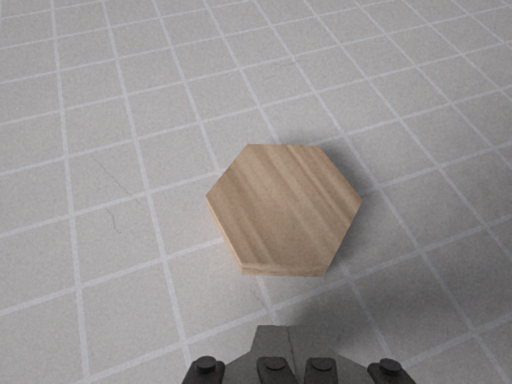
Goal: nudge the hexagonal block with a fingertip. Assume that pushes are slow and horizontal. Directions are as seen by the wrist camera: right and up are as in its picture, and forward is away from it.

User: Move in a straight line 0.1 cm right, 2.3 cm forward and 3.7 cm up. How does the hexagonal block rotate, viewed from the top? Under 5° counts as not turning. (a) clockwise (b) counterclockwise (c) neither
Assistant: c

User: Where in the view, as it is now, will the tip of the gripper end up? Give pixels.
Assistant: [282, 219]

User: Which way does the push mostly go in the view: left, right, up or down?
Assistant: up

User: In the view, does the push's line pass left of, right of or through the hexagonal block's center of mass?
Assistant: Through it
